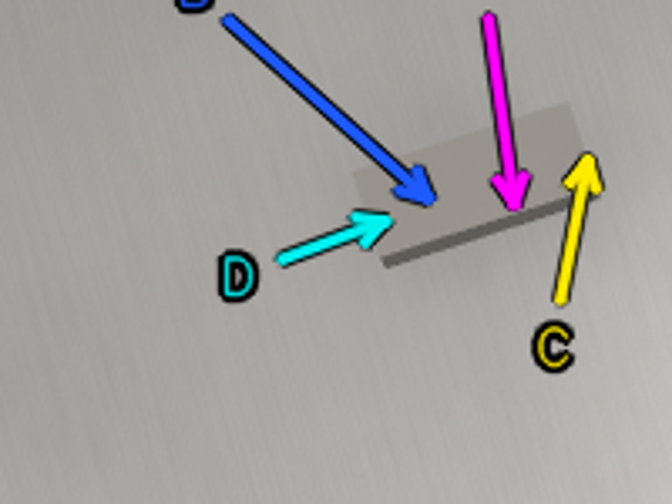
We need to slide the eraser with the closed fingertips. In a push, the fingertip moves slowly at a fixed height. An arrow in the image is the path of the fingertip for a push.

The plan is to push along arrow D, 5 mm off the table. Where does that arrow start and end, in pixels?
From (282, 259) to (385, 220)

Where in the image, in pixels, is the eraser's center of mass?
(476, 185)

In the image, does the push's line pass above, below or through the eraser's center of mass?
Through it

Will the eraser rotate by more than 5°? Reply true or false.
false
